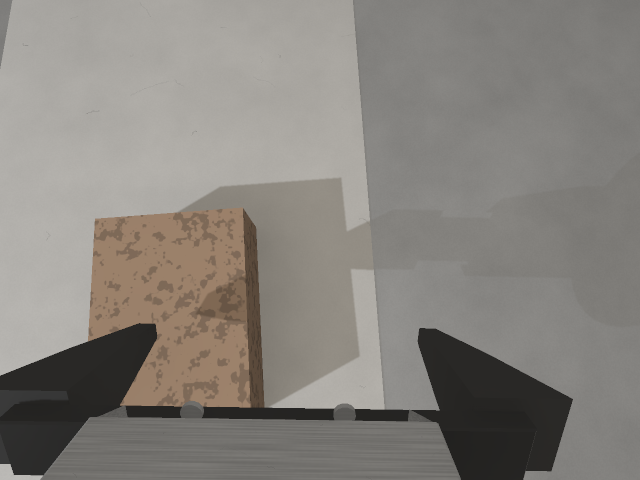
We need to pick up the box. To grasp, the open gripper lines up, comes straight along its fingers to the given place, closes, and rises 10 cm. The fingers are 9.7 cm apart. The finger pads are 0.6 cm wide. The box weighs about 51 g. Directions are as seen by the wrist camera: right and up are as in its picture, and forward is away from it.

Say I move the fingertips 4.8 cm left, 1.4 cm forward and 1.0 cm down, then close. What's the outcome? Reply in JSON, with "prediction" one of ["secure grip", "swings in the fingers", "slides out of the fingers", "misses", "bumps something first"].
{"prediction": "secure grip"}
